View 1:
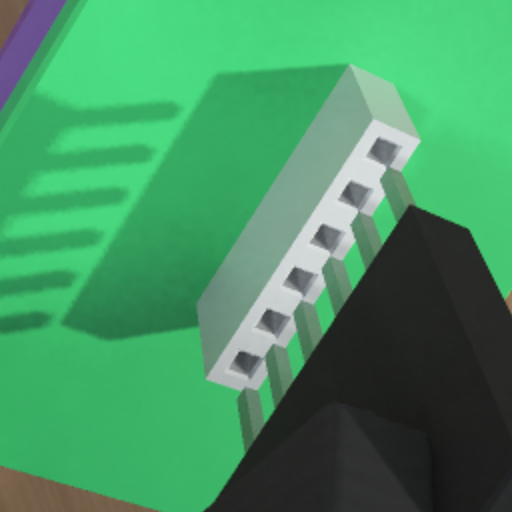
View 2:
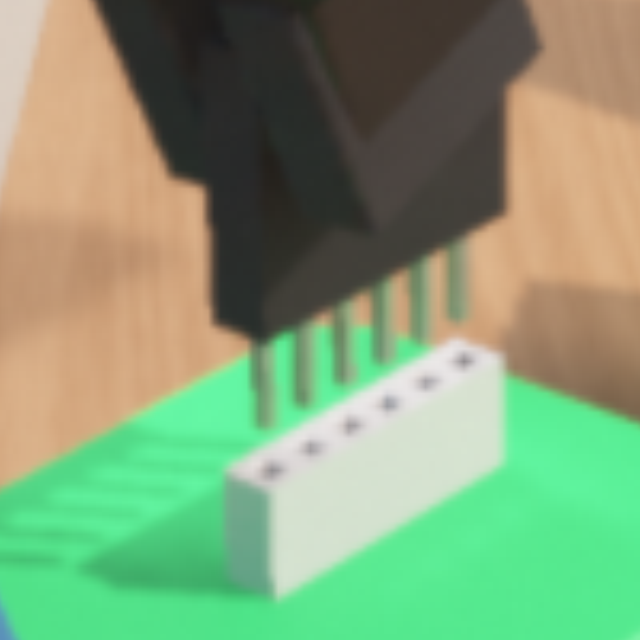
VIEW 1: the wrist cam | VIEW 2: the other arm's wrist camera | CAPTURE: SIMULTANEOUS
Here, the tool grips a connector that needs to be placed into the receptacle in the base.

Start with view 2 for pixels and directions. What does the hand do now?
It's lined up and straight, so guide it straight in.

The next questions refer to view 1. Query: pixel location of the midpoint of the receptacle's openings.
(312, 260)

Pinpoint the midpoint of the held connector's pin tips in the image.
(318, 287)

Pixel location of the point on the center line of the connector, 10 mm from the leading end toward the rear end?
(340, 366)

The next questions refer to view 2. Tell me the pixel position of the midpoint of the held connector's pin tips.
(363, 371)

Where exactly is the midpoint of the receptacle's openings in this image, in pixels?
(366, 412)

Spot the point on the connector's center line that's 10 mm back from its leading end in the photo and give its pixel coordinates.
(362, 268)

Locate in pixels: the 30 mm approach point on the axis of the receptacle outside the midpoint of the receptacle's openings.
(359, 96)

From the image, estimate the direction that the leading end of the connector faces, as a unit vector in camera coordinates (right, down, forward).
[0.07, 0.89, 0.46]

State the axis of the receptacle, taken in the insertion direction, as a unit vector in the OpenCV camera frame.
[0.07, 0.89, 0.45]

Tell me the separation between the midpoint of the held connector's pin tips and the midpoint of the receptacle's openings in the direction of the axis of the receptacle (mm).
4 mm

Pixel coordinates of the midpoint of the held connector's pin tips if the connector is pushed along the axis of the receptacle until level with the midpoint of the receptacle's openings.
(364, 411)

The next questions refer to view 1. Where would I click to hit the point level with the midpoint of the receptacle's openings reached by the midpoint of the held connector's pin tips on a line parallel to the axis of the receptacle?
(310, 260)
